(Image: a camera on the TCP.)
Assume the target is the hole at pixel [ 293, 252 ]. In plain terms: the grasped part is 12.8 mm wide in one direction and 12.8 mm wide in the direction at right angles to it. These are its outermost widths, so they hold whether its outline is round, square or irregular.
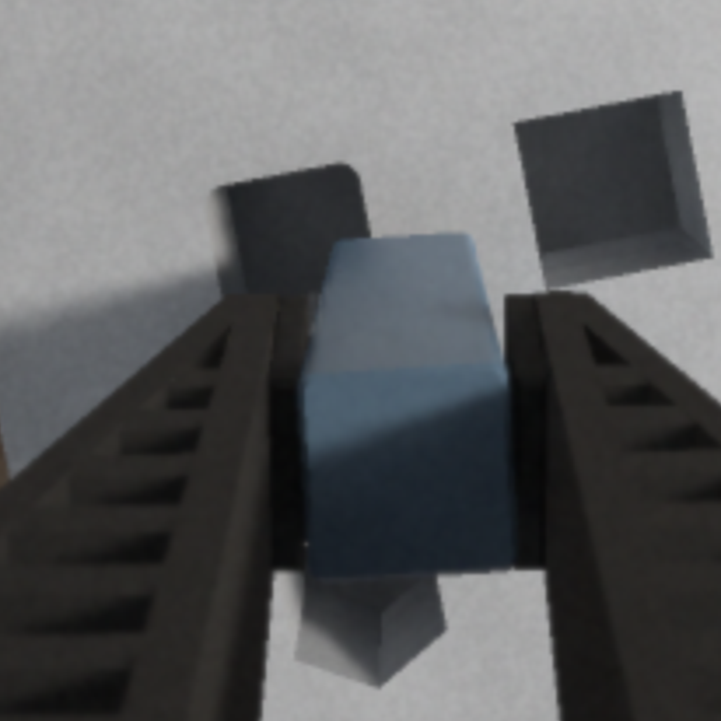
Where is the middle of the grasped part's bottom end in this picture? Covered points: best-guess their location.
(406, 305)
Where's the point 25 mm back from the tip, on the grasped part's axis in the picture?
(407, 357)
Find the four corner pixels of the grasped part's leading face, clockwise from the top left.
(336, 244), (468, 235), (477, 367), (345, 376)
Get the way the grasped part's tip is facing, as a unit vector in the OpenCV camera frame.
[0.00, -0.01, 1.00]
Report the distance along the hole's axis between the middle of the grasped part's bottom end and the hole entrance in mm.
Unclear when looking along the axis: probably 0 to 18 mm. A side view would help.
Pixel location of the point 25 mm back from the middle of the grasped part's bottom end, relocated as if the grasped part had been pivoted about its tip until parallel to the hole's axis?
(407, 357)
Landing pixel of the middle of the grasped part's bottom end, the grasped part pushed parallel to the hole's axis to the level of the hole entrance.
(406, 299)
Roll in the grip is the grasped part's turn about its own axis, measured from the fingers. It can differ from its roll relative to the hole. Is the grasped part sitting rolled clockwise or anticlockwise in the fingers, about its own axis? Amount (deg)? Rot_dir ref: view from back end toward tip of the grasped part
3 degrees anticlockwise
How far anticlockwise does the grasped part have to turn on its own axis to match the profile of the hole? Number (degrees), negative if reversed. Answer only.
7
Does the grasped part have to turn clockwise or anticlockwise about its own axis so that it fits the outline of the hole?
anticlockwise
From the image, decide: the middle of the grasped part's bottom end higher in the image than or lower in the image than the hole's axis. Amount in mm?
4.3 mm lower
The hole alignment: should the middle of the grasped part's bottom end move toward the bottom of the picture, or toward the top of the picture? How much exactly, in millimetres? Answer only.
4.3 mm up
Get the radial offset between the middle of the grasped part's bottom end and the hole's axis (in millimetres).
11.3
